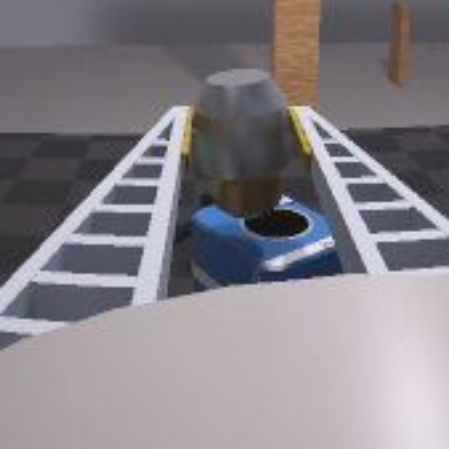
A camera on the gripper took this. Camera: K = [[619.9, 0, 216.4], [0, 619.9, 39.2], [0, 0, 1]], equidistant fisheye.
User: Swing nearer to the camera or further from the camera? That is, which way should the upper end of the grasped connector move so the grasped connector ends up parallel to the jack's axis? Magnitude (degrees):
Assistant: 1° further

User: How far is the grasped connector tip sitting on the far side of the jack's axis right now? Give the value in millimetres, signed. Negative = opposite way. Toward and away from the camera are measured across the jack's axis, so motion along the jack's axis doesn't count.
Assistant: -8.1

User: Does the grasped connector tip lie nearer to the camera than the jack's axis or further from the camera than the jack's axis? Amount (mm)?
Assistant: 8.1 mm nearer

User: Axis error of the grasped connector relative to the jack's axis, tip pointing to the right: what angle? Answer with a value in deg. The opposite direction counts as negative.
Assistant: +5

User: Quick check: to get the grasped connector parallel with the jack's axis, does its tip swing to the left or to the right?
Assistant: left

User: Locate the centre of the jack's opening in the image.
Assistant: (276, 222)

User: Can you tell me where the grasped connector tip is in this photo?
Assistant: (248, 207)

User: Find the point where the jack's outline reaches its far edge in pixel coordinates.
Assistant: (276, 208)

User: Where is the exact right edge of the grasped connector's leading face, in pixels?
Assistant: (272, 206)

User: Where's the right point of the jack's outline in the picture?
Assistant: (309, 223)

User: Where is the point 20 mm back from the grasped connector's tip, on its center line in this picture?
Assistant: (243, 139)

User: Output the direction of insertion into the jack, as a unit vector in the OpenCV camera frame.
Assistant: [0.00, 0.98, 0.18]

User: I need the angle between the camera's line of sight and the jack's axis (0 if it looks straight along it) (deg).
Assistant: 63

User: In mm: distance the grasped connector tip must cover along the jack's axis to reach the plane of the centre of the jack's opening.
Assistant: 8.7 mm

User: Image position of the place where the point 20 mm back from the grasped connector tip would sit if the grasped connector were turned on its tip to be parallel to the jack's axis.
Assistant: (250, 139)

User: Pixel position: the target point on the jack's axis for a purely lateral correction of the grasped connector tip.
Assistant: (277, 195)

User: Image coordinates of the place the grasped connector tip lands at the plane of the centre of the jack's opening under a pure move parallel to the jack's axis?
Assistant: (248, 235)
